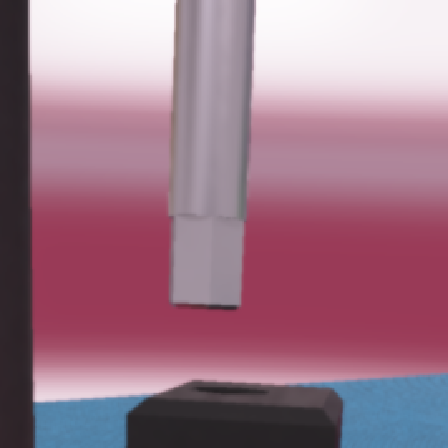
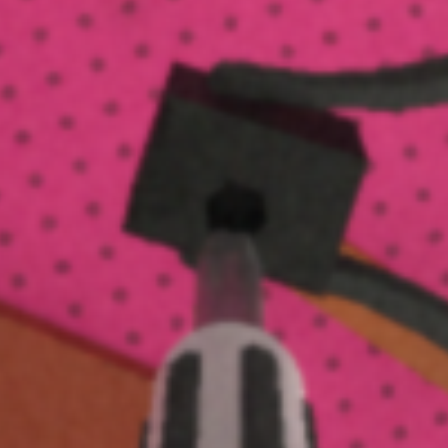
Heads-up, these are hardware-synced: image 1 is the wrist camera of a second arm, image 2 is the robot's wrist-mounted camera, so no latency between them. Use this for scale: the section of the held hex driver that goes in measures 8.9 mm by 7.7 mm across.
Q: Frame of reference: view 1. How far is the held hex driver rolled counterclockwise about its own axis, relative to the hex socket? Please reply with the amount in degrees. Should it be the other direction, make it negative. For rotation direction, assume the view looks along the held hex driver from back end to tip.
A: 17

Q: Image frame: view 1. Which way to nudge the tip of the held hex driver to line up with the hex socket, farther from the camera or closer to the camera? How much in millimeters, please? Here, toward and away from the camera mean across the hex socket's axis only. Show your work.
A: View 1: tip at [203, 308], hex socket at [229, 390]
View 2: tip at [228, 258], hex socket at [235, 214]
Let g be the gap along the axis, d the offset away from view 1's camera, and s the offset to the right in view 1
s ≈ -3.3 mm
In view 1 it looks 9.2 mm out along the axis: 1.0 g + 0.08 d = 9.2
In view 2 it looks -1.0 mm across the axis (right is positive): -0.98 d + 0.18 s = -1.0
Solving: g = 9.2 mm, d = 0.4 mm
Answer: Closer, 0.4 mm
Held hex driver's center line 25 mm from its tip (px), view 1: [212, 79]
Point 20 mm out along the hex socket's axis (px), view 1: [236, 213]
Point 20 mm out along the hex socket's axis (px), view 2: [235, 261]
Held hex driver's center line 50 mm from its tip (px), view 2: [228, 416]
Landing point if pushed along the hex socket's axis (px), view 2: [228, 236]
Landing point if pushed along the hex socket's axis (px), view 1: [200, 388]

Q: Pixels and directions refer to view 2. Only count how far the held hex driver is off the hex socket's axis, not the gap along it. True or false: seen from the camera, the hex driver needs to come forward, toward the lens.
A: True

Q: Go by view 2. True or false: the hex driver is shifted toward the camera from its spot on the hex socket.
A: False
